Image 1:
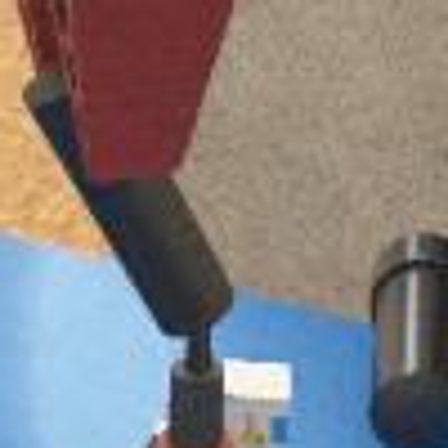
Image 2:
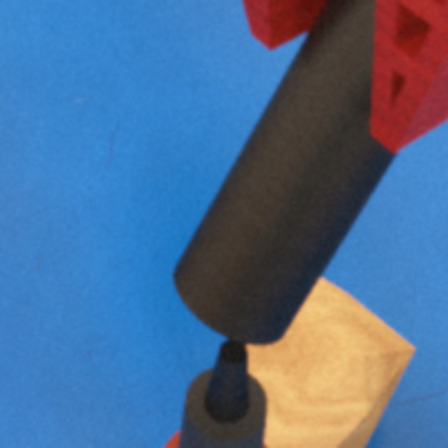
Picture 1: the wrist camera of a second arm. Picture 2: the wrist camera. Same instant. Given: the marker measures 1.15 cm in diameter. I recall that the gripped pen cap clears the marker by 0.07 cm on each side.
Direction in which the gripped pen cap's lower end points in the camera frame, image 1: [0.47, 0.63, 0.62]

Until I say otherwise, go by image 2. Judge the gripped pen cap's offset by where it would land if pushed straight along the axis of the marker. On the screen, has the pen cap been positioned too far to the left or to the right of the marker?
It has been positioned too far to the left.

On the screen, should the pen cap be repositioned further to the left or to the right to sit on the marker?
It should be repositioned further to the right.
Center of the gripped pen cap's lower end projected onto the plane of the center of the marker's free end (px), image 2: (227, 318)

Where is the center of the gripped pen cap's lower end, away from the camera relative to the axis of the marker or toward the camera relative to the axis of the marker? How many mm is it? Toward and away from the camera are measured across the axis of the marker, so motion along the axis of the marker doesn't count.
Away, 4.4 mm

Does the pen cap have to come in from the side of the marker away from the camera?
Yes

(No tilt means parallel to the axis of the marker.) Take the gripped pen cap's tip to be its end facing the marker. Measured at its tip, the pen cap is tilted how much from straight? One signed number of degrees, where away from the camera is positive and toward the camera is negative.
-20°

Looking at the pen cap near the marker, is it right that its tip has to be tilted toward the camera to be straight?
No
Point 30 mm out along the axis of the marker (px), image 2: (256, 180)
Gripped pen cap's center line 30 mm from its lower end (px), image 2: (350, 97)
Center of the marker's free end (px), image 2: (233, 351)
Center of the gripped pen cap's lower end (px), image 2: (229, 300)
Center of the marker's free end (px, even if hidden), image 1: (200, 317)
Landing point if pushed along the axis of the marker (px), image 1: (196, 328)
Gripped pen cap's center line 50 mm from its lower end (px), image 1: (66, 80)

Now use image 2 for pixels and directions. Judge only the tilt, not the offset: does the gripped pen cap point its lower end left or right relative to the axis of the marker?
Left

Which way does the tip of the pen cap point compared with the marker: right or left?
Left
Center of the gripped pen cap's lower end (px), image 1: (197, 311)
